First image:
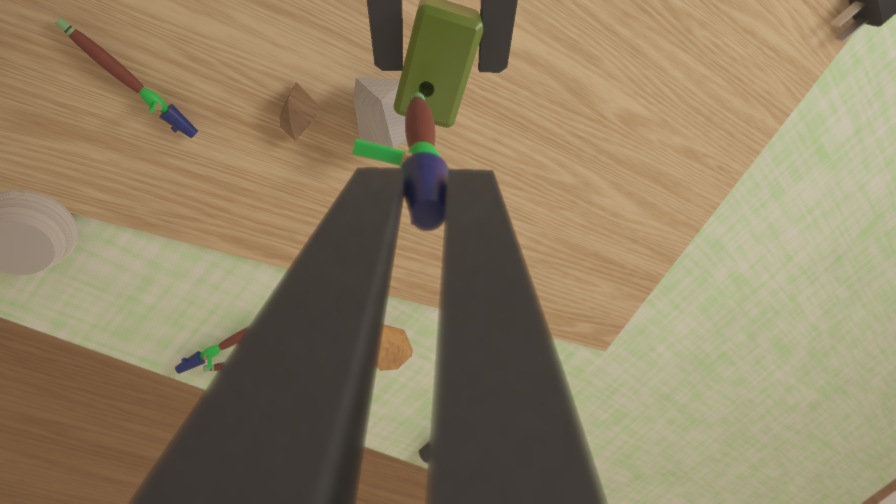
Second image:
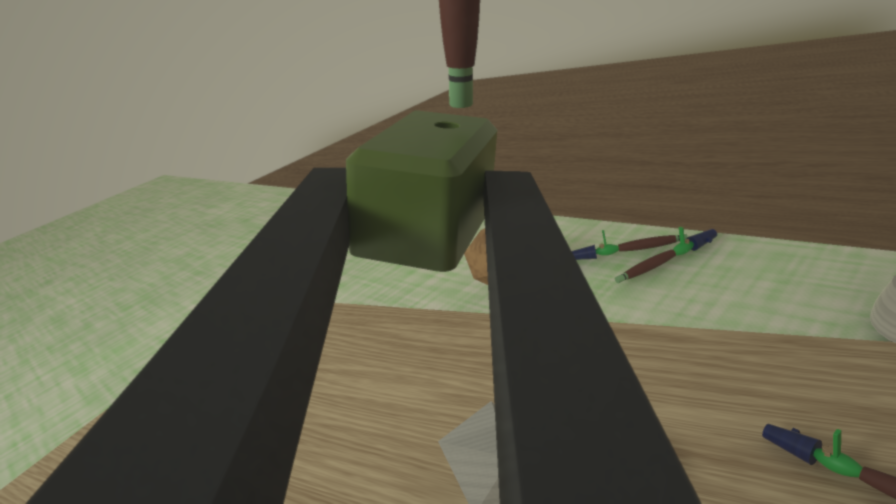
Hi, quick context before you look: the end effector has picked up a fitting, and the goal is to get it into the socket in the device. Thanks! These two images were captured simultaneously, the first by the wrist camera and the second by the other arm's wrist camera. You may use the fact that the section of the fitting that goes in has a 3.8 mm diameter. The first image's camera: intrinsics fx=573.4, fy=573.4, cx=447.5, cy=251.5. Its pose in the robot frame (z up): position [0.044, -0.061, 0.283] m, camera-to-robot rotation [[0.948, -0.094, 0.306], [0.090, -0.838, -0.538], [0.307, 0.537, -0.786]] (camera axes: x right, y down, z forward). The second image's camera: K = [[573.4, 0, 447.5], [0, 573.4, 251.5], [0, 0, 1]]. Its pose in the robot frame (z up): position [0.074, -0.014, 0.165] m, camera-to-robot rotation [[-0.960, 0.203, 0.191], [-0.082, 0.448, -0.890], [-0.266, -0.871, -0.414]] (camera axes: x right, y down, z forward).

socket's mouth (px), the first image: (426, 89)
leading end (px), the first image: (417, 99)
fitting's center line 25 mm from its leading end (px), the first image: (420, 129)
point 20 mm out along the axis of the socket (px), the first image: (423, 116)
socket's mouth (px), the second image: (446, 125)
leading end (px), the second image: (461, 104)
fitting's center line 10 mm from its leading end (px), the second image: (460, 39)
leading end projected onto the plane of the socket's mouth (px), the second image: (460, 122)
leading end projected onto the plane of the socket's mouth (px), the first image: (417, 96)
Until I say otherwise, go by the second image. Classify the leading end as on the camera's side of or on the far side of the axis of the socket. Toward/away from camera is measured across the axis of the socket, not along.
far side
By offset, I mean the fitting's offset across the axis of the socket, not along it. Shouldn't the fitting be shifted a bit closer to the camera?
Yes
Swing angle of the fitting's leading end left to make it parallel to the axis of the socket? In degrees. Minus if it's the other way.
4
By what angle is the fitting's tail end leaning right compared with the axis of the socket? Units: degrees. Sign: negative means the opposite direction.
-4
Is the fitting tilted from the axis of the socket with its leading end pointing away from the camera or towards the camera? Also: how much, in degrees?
4° away
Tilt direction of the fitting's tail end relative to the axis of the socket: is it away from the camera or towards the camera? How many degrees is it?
4° towards
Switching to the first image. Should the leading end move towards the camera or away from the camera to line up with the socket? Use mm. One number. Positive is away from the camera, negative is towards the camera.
-2.1
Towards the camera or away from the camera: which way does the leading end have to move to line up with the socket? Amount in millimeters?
2.1 mm towards
